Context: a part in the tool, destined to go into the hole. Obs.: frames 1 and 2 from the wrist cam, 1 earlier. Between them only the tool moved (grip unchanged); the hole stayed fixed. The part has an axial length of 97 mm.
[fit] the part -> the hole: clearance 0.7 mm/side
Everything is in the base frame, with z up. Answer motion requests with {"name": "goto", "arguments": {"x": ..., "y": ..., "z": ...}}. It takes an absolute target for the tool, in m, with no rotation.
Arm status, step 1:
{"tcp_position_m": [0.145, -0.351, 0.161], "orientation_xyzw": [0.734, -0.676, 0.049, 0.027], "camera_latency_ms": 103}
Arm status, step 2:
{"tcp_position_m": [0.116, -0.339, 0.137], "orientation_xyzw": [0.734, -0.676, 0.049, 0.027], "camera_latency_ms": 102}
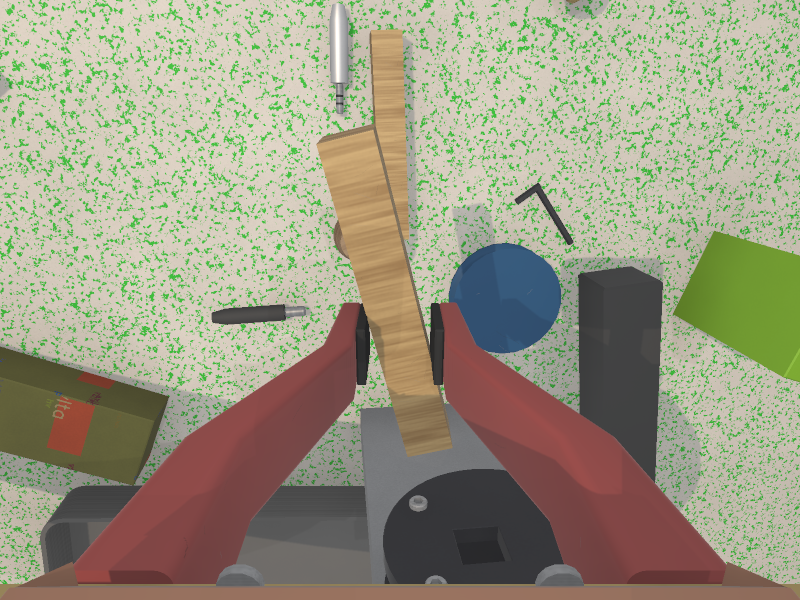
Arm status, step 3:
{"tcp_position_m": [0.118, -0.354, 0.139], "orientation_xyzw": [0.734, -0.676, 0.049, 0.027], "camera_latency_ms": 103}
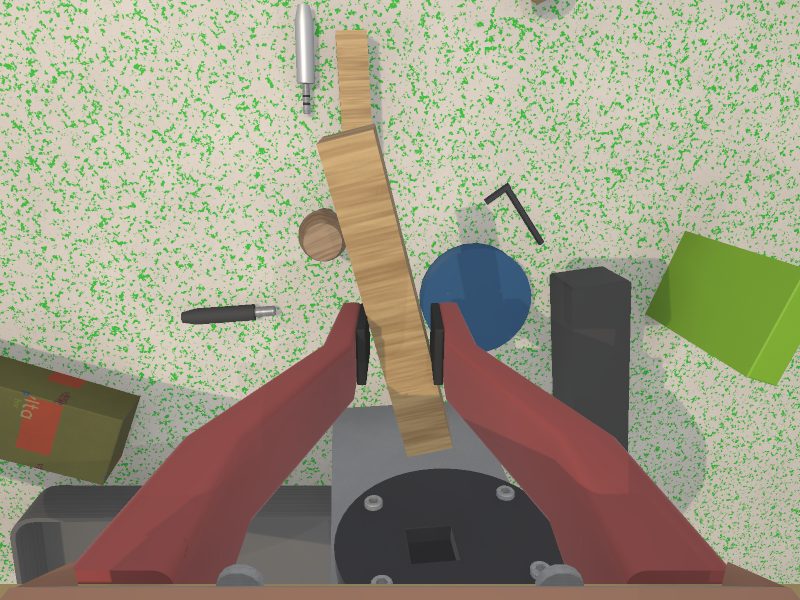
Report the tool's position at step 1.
[0.145, -0.351, 0.161]

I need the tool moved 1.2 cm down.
{"name": "goto", "arguments": {"x": 0.118, "y": -0.354, "z": 0.127}}
